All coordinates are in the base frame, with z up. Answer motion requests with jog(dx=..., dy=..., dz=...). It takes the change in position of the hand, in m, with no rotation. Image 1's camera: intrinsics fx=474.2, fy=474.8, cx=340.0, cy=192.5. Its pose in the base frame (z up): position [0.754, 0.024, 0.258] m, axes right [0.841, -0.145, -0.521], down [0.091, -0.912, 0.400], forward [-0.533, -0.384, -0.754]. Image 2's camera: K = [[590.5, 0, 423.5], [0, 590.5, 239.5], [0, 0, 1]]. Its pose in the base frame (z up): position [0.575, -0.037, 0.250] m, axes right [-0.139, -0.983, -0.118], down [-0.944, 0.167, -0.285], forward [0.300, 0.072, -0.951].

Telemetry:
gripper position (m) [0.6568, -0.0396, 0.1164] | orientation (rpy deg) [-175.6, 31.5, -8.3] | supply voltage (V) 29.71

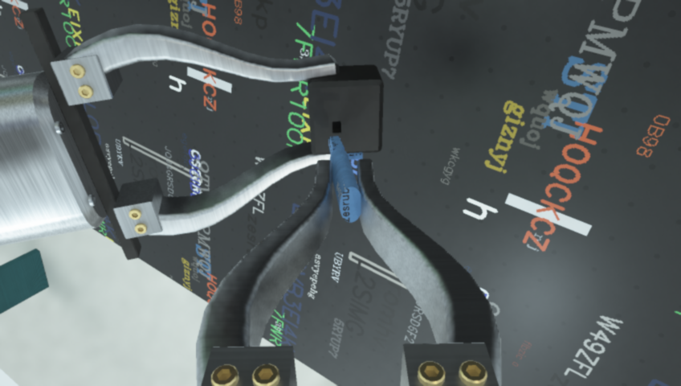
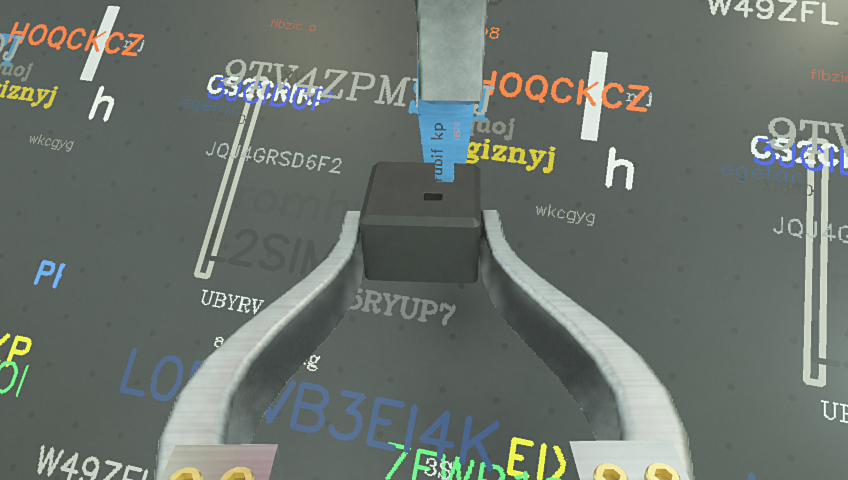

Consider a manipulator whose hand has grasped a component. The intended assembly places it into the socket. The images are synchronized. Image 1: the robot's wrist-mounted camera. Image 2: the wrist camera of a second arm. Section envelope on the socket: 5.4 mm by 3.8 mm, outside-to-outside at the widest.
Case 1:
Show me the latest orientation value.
[-175.6, 31.5, -8.3]

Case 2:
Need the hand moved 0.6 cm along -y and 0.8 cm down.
jog(dx=0.0000, dy=-0.0060, dz=-0.0080)
